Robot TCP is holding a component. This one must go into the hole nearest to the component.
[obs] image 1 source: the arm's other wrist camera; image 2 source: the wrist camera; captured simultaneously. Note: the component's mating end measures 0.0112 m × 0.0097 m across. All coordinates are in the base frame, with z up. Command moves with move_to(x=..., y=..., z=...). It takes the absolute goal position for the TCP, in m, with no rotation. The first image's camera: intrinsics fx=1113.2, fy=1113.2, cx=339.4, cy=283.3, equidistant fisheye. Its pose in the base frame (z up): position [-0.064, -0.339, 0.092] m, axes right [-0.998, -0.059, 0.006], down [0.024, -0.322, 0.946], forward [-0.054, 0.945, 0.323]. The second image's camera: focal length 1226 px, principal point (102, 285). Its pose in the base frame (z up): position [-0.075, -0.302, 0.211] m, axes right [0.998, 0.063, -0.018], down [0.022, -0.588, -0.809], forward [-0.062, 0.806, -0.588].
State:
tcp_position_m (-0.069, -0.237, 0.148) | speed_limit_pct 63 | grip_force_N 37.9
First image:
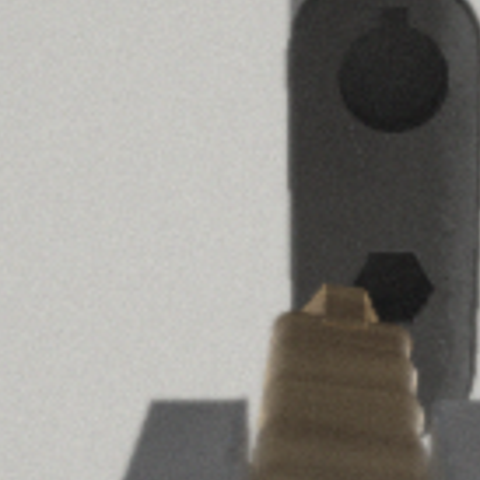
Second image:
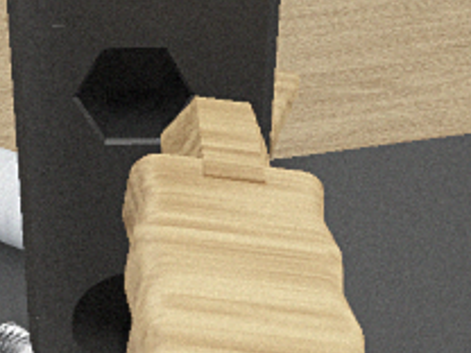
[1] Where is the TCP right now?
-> (-0.069, -0.237, 0.148)
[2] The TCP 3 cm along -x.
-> move_to(x=-0.099, y=-0.237, z=0.148)
